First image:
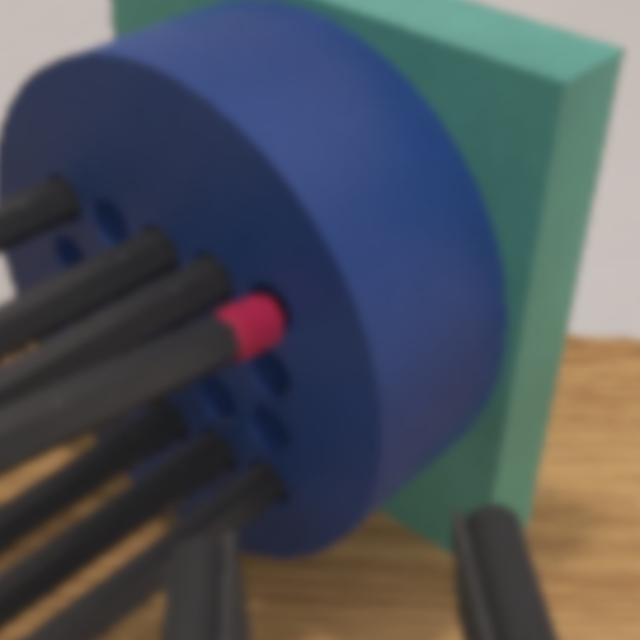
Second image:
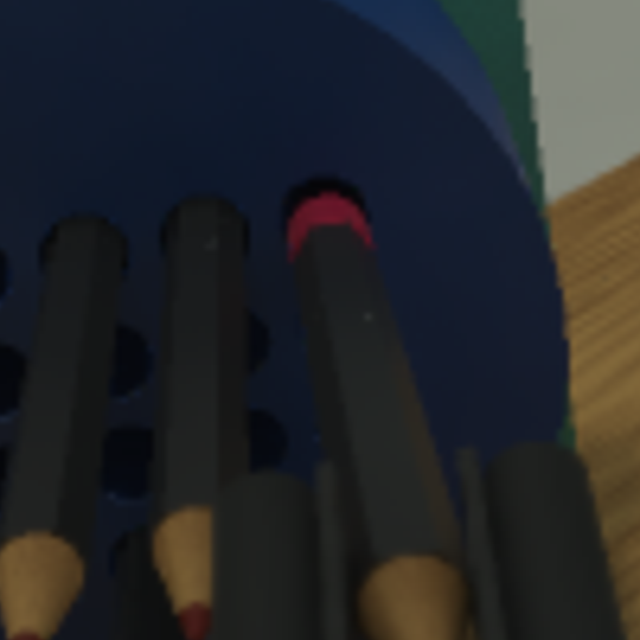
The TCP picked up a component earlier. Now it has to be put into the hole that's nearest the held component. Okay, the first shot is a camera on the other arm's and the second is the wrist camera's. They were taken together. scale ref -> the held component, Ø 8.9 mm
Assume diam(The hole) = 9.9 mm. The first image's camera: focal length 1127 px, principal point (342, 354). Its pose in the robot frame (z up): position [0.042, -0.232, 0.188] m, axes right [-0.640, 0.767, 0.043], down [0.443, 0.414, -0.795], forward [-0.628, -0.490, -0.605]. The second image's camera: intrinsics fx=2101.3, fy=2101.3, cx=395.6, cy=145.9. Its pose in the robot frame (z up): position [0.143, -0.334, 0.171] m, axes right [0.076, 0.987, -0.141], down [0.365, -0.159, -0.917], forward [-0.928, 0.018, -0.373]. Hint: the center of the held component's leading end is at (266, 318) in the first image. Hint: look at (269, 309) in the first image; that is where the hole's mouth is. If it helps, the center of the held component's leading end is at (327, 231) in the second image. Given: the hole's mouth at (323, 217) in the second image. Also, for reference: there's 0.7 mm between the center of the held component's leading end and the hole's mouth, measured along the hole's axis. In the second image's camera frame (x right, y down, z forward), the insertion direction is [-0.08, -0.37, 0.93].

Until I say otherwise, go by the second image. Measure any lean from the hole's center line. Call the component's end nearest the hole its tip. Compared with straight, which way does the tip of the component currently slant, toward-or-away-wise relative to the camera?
Away from the camera
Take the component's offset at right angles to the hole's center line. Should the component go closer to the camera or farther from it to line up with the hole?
Closer
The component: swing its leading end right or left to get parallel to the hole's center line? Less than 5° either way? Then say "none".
none
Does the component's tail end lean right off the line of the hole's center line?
Yes
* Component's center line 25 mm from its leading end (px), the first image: (163, 367)
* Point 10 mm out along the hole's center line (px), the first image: (228, 334)
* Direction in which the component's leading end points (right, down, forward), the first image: [0.60, -0.33, 0.73]
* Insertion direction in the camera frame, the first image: [0.64, -0.44, 0.63]
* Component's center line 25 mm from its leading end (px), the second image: (341, 293)
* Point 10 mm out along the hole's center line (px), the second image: (328, 254)
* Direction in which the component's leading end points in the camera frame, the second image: [-0.09, -0.21, 0.97]
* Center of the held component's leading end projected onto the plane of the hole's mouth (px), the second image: (327, 229)
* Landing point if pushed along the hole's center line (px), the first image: (269, 316)
